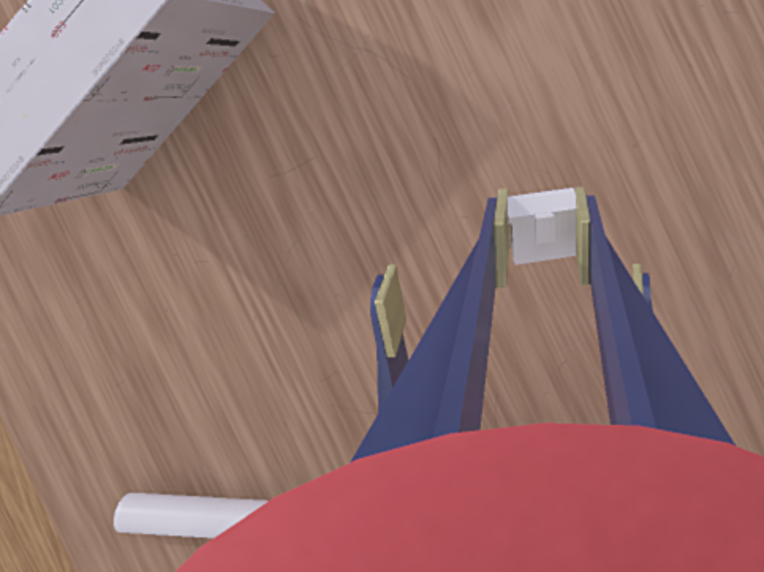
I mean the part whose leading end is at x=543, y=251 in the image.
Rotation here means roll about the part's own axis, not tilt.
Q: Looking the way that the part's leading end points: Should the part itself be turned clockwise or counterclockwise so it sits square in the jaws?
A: clockwise
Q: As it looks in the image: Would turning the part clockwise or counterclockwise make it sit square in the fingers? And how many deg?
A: clockwise, 9°
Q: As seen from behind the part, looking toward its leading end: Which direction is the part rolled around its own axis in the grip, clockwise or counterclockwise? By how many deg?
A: counterclockwise, 9°
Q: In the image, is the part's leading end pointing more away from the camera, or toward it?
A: away
